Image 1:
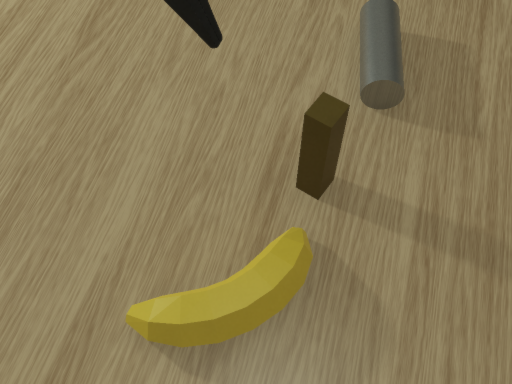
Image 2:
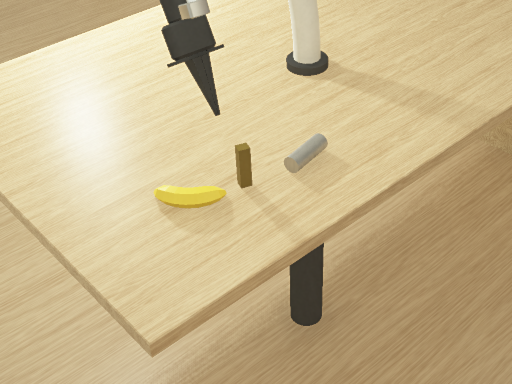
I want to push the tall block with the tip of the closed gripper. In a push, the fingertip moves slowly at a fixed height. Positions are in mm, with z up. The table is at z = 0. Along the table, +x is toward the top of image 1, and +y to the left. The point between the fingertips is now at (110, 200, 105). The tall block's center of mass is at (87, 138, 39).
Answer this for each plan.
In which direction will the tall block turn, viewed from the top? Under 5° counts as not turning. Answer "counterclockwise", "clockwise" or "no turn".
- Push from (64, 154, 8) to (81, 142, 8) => no turn
